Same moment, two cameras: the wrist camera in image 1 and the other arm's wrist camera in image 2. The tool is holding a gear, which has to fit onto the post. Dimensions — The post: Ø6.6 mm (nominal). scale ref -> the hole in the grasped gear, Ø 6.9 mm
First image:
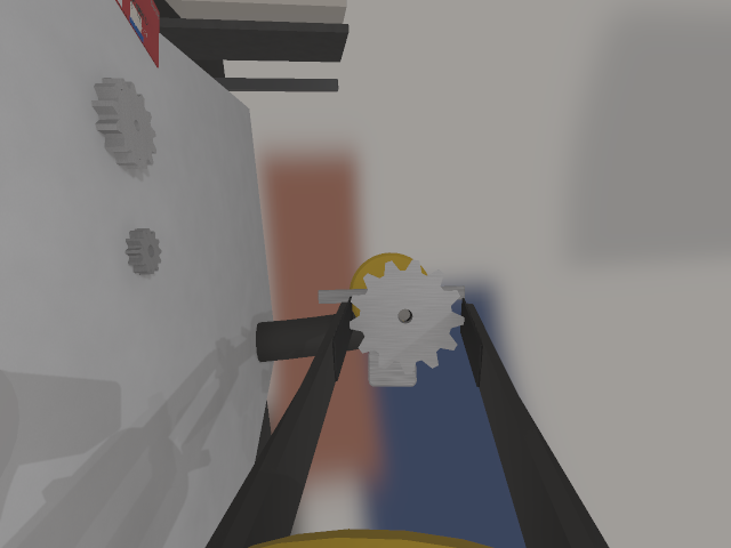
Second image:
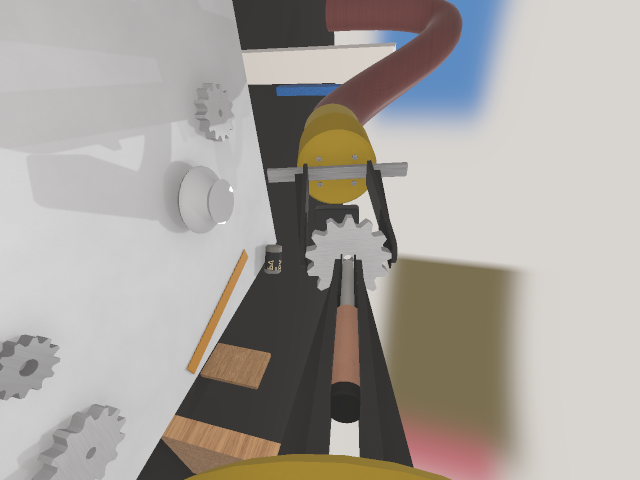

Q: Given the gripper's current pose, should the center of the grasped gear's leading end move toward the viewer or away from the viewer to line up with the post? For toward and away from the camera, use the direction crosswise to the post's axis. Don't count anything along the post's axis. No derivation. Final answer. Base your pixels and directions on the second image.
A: Toward

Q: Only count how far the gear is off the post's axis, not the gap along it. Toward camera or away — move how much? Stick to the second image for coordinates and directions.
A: 1 mm toward the camera.

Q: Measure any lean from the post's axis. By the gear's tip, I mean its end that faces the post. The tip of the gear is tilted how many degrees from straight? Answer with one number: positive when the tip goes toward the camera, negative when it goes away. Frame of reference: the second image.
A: +4.0°

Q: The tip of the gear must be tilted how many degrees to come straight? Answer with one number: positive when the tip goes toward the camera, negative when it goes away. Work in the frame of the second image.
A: -4.0°

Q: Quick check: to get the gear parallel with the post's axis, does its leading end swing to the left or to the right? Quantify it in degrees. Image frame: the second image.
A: Left, 5.2 degrees

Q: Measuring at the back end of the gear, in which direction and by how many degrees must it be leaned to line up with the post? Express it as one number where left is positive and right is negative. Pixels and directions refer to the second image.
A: -5.2°
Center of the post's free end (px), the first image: (403, 314)
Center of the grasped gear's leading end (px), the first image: (405, 314)
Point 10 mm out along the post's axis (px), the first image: (405, 317)
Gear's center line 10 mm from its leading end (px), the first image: (405, 316)
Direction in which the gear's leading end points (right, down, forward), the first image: [0.12, 0.04, 0.99]
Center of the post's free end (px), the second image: (348, 264)
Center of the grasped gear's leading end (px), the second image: (348, 260)
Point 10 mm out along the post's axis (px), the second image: (348, 258)
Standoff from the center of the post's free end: 10 mm
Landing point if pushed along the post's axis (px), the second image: (348, 266)
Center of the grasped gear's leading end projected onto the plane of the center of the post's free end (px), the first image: (403, 311)
